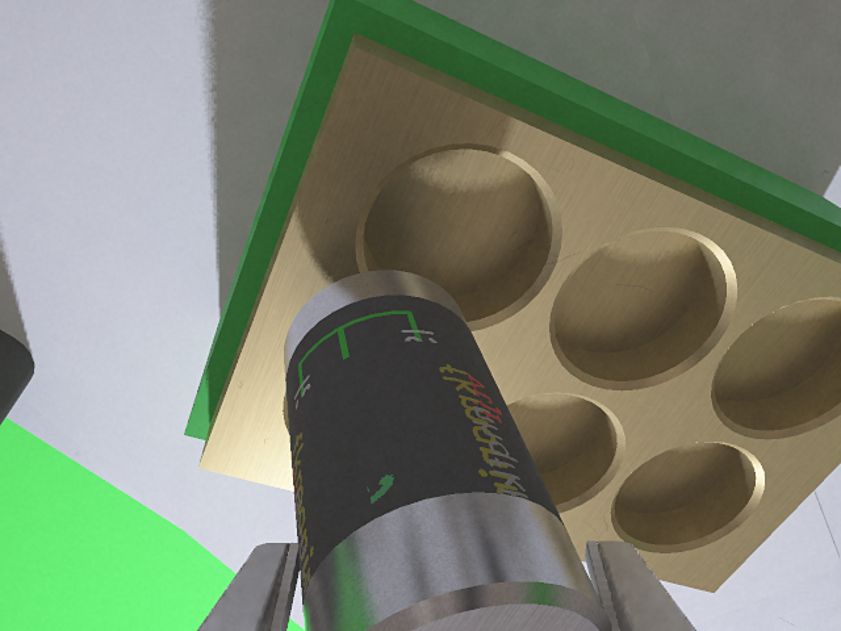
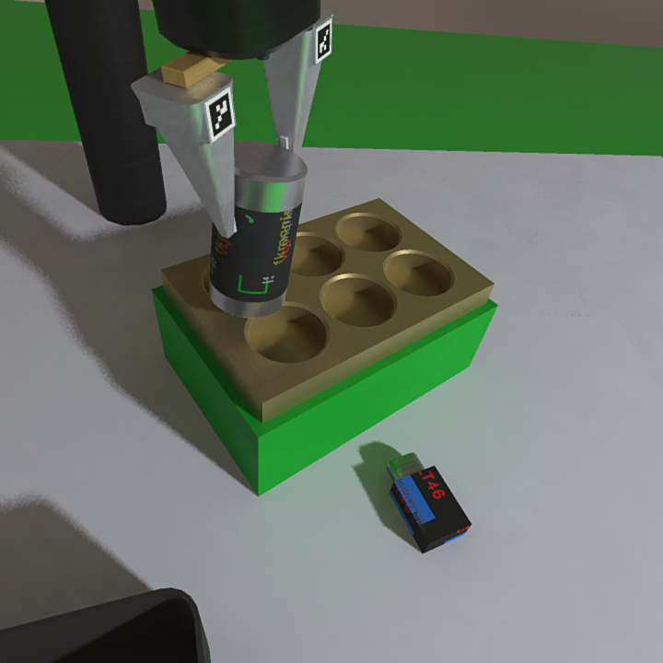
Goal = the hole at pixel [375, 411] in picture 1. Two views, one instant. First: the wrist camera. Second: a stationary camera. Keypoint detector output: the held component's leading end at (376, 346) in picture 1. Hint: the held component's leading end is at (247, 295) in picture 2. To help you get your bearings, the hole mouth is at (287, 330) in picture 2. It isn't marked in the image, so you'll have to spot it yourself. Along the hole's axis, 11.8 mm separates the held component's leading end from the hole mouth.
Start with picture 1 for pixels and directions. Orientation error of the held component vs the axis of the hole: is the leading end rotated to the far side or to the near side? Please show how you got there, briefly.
Leading end at (376, 346)
50 mm back along its center line: (417, 495)
If it were straight, that would be at (385, 491)
The difference has a component of 7.6 px to the far side
At about 3.71 px/mm, that's 7.6 / 3.71 = 2.0 mm
Its back end leans asin(2.0 / 50) = 2° that way, so its leading end points to the near side
Answer: near side

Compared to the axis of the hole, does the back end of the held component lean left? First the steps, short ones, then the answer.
Leading end at (376, 346)
50 mm back along its center line: (417, 495)
If it were straight, that would be at (385, 491)
The difference has a component of 31.8 px right
At about 5.18 px/mm, that's 31.8 / 5.18 = 6.1 mm
Its back end leans asin(6.1 / 50) = 7° that way, so its leading end points left
Answer: no

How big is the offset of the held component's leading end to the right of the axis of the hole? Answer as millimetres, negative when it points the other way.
1.3

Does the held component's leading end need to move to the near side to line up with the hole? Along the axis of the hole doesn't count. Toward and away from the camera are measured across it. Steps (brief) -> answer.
Picture 1: leading end at (376, 346), hole at (375, 411)
Picture 2: leading end at (247, 295), hole at (287, 330)
Let g be the gap along the axis, d the offset away from picture 1's camera, and s the offset to the right in picture 1
s ≈ 1.3 mm
In picture 1 it looks -16.3 mm out along the axis: 0.63 g + 0.77 d = -16.3
In picture 2 it looks 19.9 mm out along the axis: 0.69 g - 0.35 d + 0.63 s = 19.9
Solving: g = 12.0 mm, d = -30.9 mm
Answer: no
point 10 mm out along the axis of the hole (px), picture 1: (376, 433)
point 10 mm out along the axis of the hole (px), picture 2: (288, 318)
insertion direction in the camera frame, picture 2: [-0.11, 0.69, 0.71]
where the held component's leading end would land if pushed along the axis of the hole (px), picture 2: (247, 309)
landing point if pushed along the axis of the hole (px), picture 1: (375, 321)

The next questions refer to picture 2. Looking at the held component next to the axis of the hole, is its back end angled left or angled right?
right

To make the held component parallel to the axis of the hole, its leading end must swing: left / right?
right

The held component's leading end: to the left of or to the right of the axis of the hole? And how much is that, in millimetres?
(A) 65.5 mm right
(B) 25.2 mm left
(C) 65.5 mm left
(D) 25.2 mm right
B
